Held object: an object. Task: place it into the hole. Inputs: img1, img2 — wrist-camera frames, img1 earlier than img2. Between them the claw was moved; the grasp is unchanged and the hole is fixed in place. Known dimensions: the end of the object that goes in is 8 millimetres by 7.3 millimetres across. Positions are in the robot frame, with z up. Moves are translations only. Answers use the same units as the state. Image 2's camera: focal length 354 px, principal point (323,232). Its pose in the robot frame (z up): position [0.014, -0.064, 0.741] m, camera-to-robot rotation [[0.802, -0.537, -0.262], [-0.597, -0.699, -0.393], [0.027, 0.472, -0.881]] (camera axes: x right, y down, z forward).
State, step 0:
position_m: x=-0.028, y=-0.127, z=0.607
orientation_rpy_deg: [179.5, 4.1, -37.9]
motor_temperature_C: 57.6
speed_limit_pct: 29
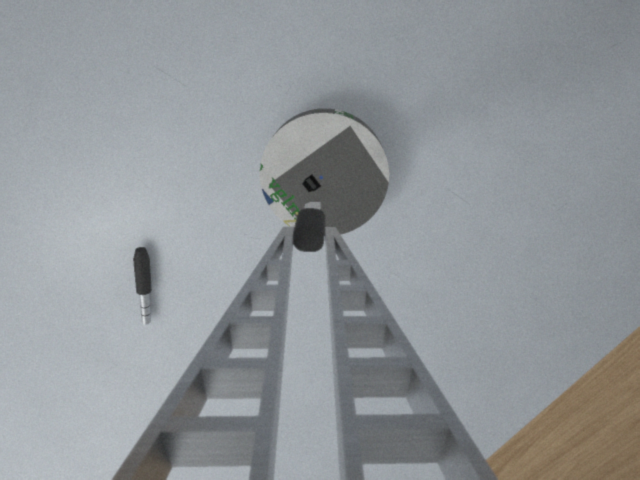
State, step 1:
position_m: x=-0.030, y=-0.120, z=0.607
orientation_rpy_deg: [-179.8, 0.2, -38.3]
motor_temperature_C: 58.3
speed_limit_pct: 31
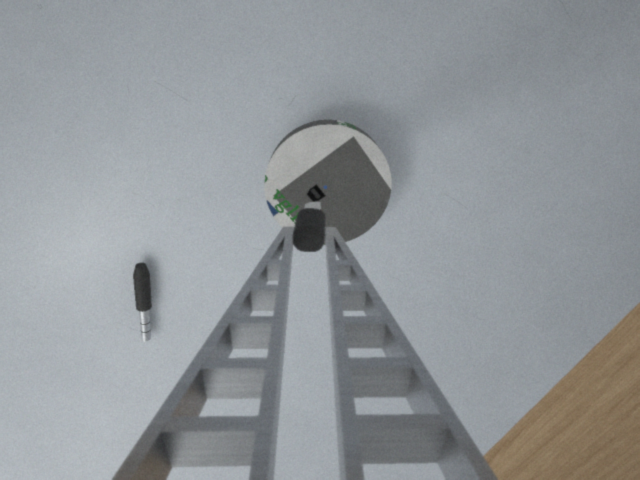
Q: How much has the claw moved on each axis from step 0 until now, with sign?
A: x=-0.002, y=0.007, z=0.000
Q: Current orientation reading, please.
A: [-179.8, 0.2, -38.3]
